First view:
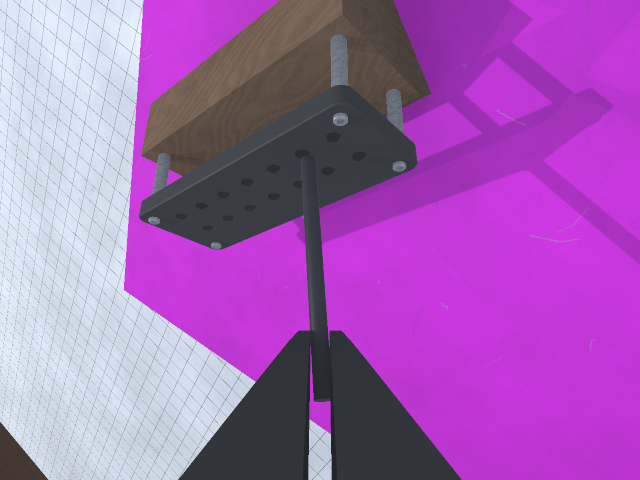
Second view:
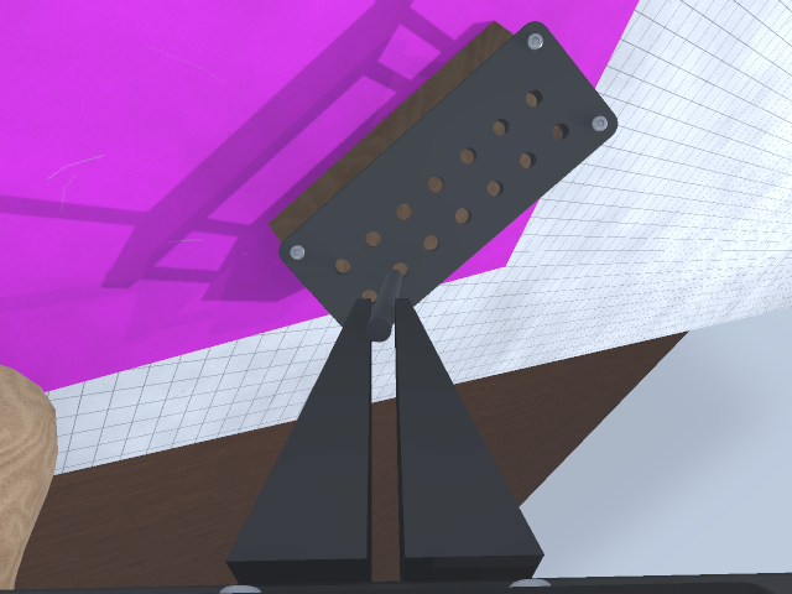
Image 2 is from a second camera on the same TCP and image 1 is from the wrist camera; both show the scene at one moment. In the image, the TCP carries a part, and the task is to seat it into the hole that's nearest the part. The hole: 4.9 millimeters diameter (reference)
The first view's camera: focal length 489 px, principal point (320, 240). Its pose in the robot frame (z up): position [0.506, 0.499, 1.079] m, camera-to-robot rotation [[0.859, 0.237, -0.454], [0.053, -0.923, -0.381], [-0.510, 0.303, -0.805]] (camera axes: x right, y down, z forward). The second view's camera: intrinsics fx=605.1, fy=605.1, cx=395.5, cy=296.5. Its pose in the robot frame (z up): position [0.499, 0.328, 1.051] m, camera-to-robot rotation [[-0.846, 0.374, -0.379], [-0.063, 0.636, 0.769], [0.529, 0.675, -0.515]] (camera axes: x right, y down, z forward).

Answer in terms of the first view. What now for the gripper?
Swing the part's back end 3° left, pivoting on its tip. Shift the part 1.8 mm left and 1.5 mm away from the camera. Then push it straight in.
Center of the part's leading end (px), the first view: (308, 159)
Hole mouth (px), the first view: (302, 154)
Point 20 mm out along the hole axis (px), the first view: (301, 210)
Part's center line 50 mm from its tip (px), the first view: (318, 316)
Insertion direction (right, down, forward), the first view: [0.00, -0.90, 0.43]
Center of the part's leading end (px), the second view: (394, 276)
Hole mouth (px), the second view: (400, 270)
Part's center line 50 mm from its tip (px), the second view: (385, 308)
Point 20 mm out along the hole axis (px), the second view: (402, 278)
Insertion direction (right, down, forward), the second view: [-0.02, -0.15, 0.99]
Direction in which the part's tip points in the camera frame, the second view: [0.04, -0.17, 0.98]
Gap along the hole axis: 3.2 mm
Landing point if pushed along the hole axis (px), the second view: (394, 275)
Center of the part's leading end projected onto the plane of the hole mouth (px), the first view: (308, 151)
